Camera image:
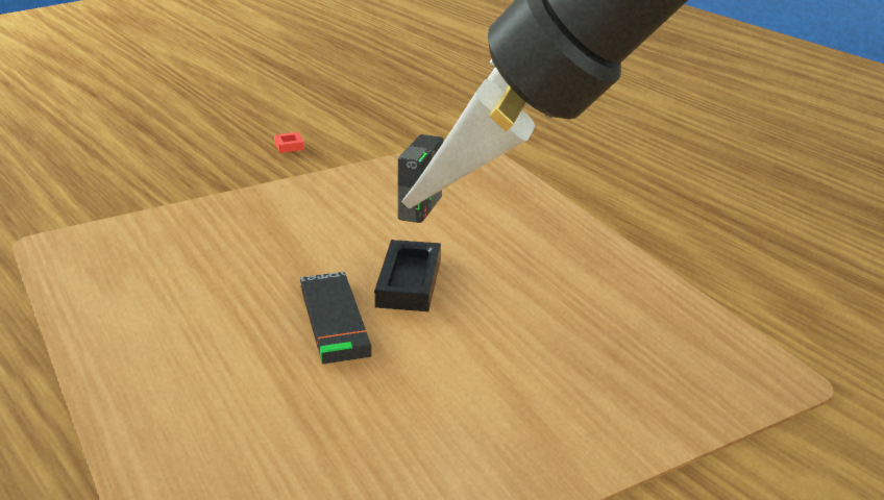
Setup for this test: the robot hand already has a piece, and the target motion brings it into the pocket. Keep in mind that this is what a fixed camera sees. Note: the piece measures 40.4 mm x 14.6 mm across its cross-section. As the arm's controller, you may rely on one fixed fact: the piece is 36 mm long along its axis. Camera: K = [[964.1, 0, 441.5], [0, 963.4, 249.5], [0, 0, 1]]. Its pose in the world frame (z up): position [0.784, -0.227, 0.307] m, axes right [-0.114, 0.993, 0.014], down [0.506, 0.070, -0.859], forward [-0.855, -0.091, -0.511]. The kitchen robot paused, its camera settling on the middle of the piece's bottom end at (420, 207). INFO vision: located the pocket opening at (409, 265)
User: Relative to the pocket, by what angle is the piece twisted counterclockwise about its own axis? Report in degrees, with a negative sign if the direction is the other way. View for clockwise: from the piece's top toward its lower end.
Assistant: -10
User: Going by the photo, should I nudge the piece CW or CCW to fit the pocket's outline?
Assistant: Nudge it 10° CCW.
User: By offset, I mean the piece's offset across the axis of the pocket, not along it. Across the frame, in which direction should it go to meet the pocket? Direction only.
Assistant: left
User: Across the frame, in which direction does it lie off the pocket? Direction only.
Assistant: right
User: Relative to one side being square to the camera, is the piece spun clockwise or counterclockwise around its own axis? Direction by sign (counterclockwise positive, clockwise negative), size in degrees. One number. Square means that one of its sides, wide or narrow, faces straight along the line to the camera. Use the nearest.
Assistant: -17
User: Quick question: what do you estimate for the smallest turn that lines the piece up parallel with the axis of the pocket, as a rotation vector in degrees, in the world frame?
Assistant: [0, 5, 0]
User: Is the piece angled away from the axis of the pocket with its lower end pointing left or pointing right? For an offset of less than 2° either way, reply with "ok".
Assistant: ok
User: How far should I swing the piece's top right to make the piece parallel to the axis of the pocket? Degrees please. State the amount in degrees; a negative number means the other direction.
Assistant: -1
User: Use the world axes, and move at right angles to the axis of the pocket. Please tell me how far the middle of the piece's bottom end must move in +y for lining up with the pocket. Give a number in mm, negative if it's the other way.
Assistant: -6.3
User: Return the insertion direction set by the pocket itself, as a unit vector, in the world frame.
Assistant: [0.00, 0.00, -1.00]
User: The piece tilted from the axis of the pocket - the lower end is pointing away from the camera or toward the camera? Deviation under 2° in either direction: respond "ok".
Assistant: toward
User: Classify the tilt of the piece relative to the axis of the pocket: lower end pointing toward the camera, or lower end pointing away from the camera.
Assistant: toward
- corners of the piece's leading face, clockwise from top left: (419, 193), (441, 196), (421, 223), (397, 219)
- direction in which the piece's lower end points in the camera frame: [-0.03, 0.90, 0.44]
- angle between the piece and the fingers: 40°
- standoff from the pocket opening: 37.5 mm
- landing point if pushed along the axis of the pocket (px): (420, 264)
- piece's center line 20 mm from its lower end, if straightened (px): (420, 176)
